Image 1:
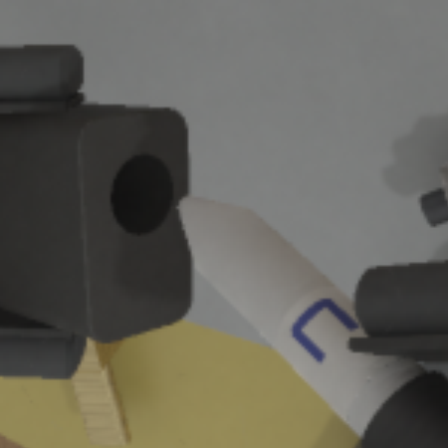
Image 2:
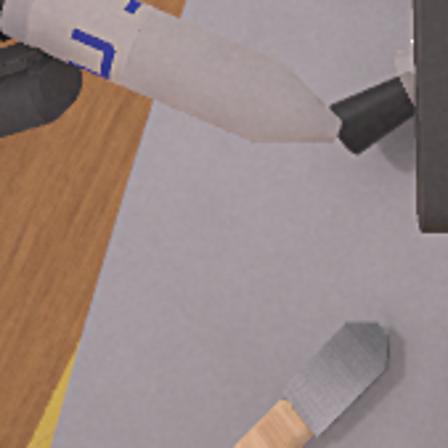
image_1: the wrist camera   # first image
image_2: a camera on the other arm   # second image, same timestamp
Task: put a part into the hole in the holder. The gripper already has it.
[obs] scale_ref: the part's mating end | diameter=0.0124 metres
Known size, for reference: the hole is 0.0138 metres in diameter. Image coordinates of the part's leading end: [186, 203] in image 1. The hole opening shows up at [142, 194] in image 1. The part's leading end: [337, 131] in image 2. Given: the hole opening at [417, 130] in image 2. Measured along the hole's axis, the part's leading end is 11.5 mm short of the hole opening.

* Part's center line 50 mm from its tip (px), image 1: [396, 407]
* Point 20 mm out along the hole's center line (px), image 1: [228, 209]
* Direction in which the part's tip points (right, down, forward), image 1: [-0.51, -0.65, 0.56]
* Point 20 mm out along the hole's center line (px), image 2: [280, 132]
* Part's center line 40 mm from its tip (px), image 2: [88, 25]
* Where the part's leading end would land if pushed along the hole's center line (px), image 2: [417, 130]
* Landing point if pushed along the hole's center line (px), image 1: [139, 195]
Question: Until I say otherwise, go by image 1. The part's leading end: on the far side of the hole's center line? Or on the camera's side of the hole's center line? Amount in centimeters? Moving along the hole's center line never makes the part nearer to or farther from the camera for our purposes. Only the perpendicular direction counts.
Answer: Camera's side, 0.1 cm
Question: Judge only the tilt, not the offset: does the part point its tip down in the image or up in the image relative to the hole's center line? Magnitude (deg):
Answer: Up, 25°
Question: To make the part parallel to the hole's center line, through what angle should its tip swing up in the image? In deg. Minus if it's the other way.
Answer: -25
